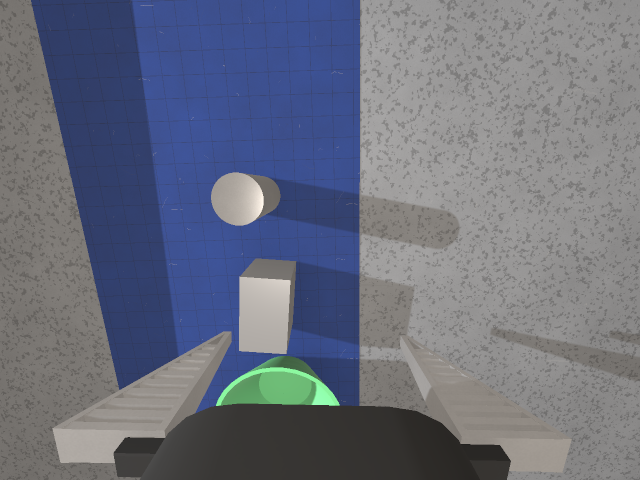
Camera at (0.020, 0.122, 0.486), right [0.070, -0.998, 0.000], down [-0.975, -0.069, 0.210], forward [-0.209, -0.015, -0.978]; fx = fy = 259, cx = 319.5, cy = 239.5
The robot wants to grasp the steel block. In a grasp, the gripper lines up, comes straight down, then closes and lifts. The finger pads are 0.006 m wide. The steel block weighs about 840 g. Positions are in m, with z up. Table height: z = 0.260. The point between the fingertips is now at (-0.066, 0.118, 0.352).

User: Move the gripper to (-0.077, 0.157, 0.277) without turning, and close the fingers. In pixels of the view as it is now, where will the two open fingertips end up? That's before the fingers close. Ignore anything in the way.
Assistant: (215, 294) and (326, 296)

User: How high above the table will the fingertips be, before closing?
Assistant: 0.017 m

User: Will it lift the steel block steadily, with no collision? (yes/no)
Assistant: yes
